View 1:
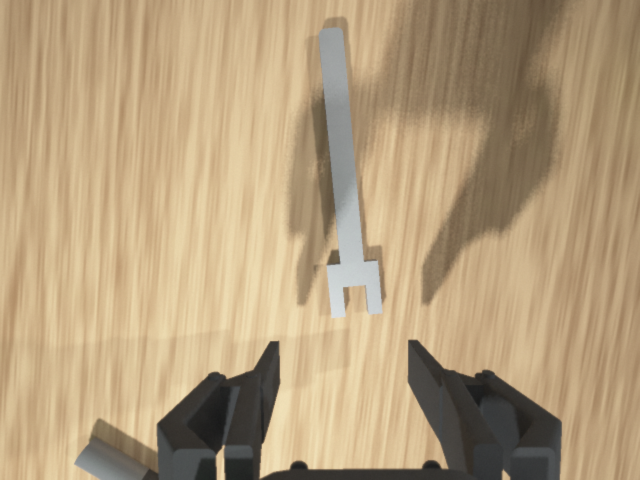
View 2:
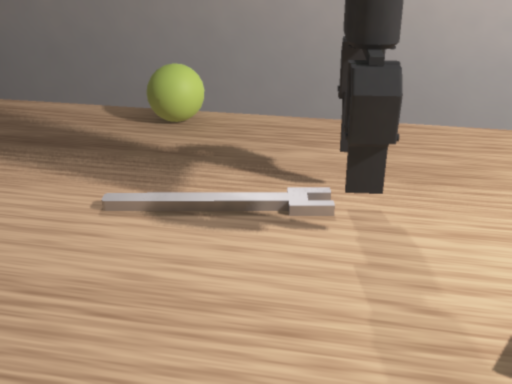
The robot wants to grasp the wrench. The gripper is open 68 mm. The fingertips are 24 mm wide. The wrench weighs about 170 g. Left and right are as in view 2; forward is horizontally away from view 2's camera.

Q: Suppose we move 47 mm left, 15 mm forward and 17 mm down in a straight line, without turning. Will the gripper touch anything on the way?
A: No.
